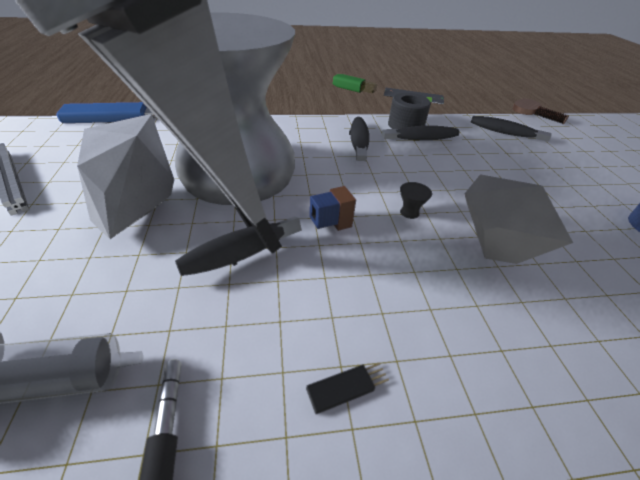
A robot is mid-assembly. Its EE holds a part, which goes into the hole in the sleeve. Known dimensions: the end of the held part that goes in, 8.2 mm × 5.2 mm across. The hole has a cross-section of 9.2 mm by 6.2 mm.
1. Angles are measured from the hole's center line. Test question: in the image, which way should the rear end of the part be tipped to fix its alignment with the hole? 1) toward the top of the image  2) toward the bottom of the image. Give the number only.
1
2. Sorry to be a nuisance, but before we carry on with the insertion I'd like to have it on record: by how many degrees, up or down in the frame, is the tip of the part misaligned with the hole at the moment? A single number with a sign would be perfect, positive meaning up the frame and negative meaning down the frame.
+6°
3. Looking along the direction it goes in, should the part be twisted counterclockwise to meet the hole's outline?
No.
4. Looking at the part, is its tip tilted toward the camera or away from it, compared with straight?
away
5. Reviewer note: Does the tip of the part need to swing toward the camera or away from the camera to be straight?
The tip needs to swing 9° toward the camera.
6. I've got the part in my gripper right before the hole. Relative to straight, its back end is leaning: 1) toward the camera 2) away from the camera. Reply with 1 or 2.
1
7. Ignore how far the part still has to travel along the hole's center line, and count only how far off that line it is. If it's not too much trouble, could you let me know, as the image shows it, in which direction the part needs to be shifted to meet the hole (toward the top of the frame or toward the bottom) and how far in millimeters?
Toward the top of the frame, 4.0 mm
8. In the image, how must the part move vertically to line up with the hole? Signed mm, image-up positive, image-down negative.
+4.0 mm
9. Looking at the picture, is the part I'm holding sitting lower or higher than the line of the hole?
lower
